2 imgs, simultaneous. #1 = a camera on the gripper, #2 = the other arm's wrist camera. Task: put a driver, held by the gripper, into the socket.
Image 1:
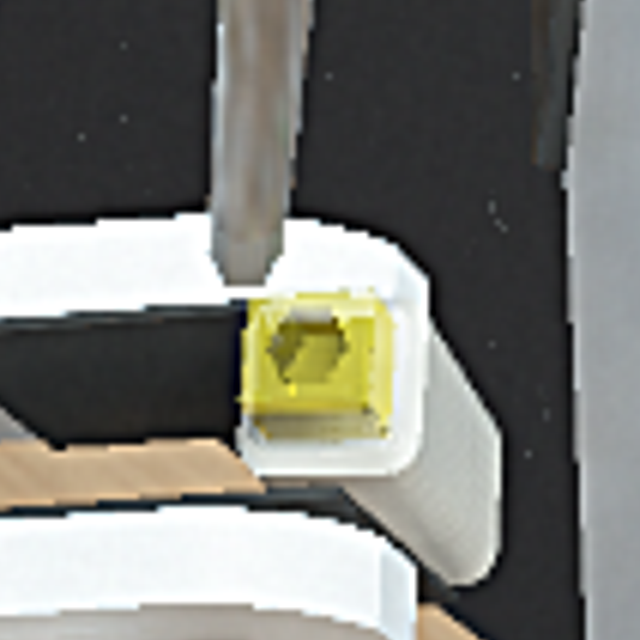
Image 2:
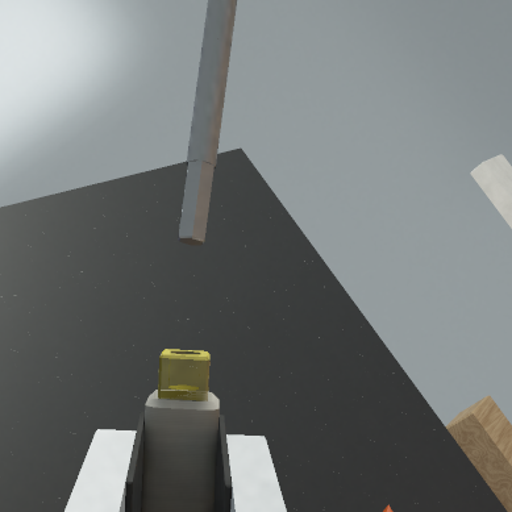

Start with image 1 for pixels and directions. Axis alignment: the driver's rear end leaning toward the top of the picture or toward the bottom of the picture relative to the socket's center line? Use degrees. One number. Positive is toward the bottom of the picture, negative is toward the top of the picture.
+4.7

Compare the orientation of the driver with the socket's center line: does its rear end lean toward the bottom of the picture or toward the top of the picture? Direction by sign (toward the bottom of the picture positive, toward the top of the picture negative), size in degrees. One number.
+4.7

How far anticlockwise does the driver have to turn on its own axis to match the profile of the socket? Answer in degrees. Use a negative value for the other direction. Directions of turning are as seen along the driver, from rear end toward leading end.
-4.4

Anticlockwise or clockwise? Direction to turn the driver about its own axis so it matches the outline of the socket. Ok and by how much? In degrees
Clockwise, 4.4 degrees

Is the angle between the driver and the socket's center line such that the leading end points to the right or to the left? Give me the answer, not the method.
Left

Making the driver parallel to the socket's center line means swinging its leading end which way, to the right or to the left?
Right
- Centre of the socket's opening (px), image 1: (306, 345)
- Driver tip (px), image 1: (244, 255)
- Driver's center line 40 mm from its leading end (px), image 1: (265, 8)
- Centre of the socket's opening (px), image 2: (185, 352)
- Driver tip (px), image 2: (190, 241)
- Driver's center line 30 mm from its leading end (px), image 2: (220, 18)
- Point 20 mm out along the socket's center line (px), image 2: (193, 193)
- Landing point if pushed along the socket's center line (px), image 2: (185, 352)
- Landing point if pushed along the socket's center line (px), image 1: (308, 345)
